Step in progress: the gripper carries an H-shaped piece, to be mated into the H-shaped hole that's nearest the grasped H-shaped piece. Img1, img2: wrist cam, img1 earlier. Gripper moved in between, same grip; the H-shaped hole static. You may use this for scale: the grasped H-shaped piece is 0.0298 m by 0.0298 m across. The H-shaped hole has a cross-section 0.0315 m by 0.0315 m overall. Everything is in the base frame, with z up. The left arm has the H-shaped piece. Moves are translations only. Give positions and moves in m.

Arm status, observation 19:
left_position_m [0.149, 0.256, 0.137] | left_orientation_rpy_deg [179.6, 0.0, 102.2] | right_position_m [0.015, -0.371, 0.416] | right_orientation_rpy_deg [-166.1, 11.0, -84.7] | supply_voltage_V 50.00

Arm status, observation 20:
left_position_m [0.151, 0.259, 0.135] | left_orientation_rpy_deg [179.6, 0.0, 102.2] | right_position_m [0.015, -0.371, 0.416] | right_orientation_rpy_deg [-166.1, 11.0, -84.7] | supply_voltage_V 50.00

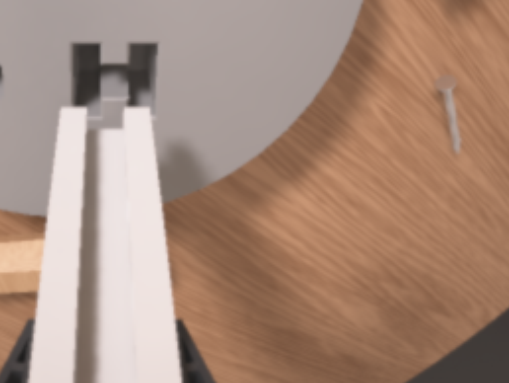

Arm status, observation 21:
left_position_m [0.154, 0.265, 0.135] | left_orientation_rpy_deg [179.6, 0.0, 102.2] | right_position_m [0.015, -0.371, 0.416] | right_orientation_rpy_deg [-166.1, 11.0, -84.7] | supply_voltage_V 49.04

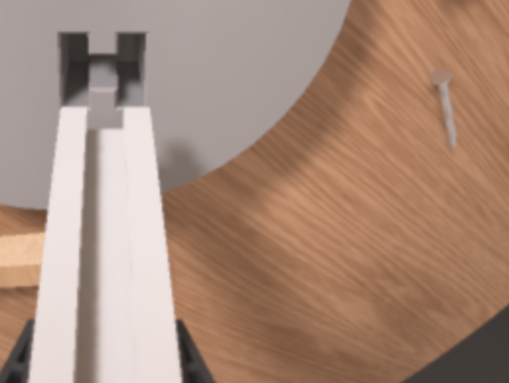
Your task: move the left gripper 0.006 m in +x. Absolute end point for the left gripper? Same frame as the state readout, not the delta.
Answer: [0.160, 0.265, 0.135]

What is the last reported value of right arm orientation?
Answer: [-166.1, 11.0, -84.7]
